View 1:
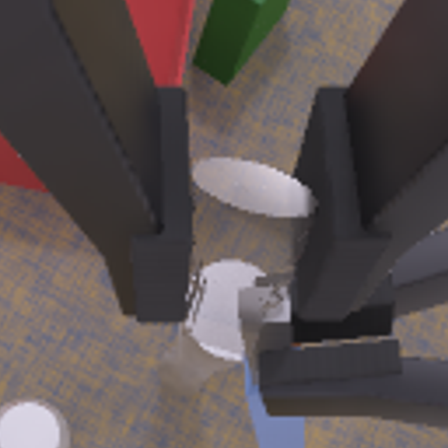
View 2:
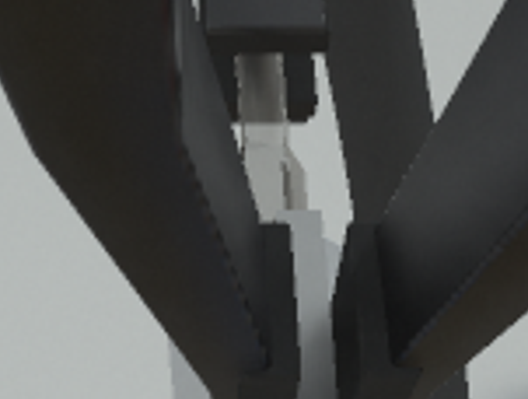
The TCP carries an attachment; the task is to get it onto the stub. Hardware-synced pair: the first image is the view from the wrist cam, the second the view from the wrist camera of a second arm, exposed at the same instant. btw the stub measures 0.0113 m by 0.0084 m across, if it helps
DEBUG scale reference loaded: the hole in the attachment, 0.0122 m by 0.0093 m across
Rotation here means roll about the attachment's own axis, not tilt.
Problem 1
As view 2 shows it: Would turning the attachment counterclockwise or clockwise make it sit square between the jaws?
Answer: clockwise
